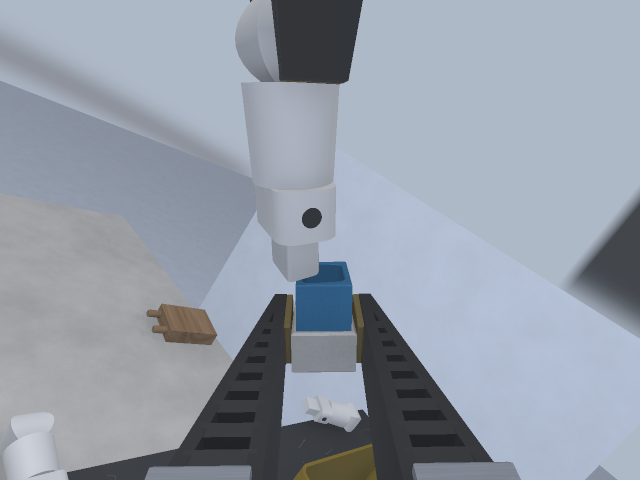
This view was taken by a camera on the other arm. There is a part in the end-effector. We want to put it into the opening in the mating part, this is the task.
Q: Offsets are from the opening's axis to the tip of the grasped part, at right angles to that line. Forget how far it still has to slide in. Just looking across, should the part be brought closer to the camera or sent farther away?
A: farther away

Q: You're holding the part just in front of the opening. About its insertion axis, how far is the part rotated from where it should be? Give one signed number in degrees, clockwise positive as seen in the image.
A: -22°

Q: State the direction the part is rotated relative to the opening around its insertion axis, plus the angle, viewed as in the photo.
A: counterclockwise, 22°

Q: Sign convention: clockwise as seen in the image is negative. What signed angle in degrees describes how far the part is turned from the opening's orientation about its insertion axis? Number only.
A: 22

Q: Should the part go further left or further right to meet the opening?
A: right

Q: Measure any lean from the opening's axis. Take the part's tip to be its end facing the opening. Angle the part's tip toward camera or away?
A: toward

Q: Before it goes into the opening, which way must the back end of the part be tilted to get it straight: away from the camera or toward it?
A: The back end must be tilted 8° away from the camera.
